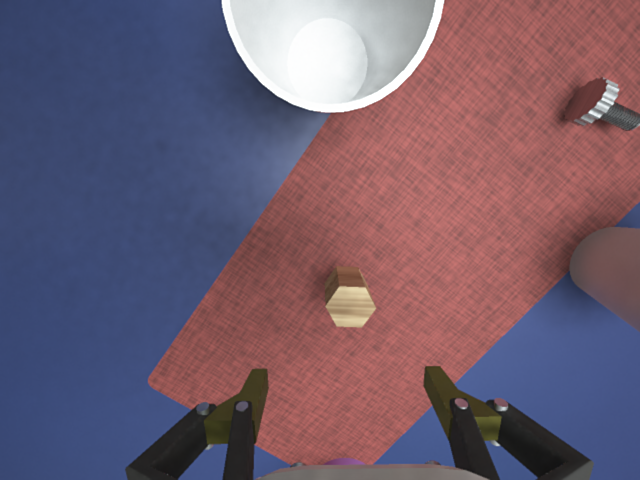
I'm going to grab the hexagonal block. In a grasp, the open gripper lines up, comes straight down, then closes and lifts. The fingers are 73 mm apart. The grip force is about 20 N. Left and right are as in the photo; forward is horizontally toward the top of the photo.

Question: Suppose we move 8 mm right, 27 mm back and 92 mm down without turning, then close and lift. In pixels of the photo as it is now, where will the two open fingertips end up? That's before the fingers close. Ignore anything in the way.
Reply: [299, 324] and [392, 323]

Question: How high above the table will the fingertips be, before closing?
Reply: 24 mm

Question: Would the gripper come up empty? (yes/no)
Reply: yes

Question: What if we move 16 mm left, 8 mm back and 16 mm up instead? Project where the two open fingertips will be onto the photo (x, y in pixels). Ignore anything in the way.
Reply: [225, 420] and [397, 418]

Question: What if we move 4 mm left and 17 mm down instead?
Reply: [265, 355] and [404, 353]
